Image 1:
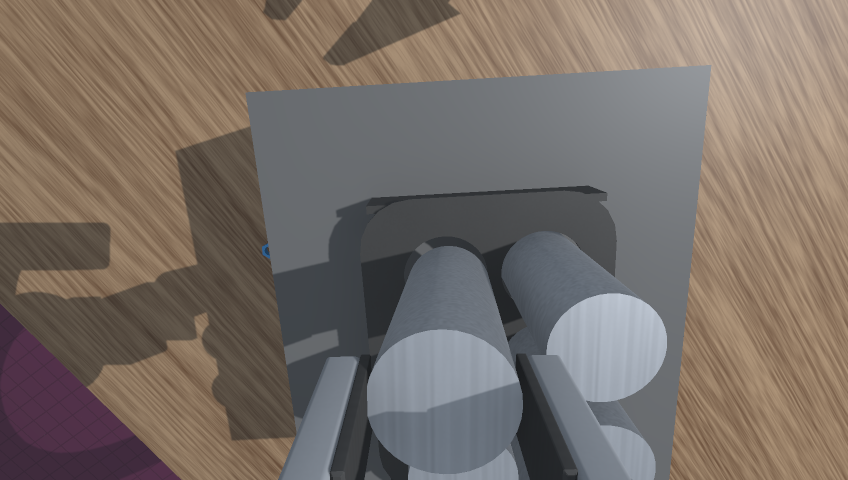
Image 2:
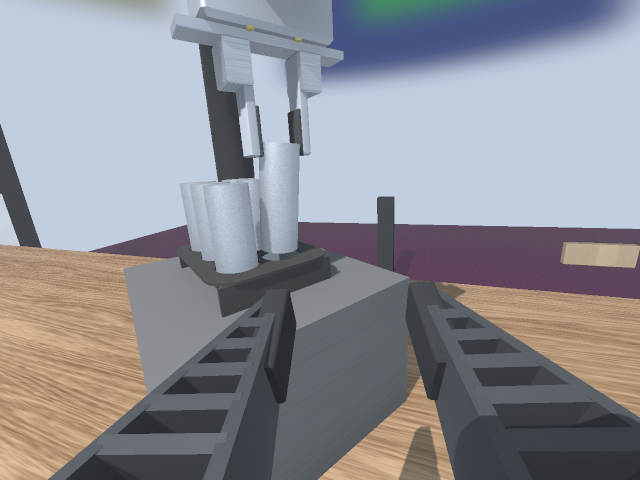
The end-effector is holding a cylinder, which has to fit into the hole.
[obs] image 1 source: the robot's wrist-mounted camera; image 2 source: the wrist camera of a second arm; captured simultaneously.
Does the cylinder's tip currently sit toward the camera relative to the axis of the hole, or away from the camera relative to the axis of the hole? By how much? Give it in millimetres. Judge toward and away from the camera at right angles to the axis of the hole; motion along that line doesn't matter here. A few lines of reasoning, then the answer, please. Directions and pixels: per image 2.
Image 2: tip at x=279, y=247, hole at x=281, y=253
Image 1: tip at x=448, y=285, hole at x=446, y=277
Let g be the gap along the axis, d the offset away from image 2's camera, and s the offset to the right in image 2
s ≈ -1.2 mm
In image 2 it looks 5.4 mm out along the axis: 0.95 g + 0.3 d = 5.4
In image 1 it looks 3.2 mm out along the axis: 0.34 g + 0.79 d - 0.51 s = 3.2
Solving: g = 5.4 mm, d = 1.0 mm
Answer: Away, 1.0 mm

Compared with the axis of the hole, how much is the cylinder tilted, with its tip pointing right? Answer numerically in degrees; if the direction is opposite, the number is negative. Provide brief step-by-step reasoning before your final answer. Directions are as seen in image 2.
Tip at x=279, y=247
50 mm back along its center line: x=279, y=185
If it were straight, that would be at x=272, y=185
The difference has a component of 6.4 px right
At about 1.32 px/mm, that's 6.4 / 1.32 = 4.8 mm
Its back end leans asin(4.8 / 50) = 6° that way, so its tip points left
Answer: -6

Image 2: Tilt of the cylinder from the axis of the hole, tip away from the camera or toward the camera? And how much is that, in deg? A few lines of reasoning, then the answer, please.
If it were straight, the cylinder would be seen about 74° from end-on
It's seen about 71° from end-on
Its back end leans 74 - 71 = 3° toward the camera, so its tip points away from the camera
Answer: Away, 3 degrees
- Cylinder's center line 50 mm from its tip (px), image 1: x=446, y=340
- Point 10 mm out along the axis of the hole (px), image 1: x=447, y=286
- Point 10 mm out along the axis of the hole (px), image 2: x=280, y=242
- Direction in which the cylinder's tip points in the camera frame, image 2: [-0.05, 0.96, 0.28]
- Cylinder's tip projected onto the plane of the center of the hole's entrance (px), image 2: x=279, y=253
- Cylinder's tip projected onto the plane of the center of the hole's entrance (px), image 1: x=447, y=280

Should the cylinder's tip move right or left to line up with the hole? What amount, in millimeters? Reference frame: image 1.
Left, 0.5 mm
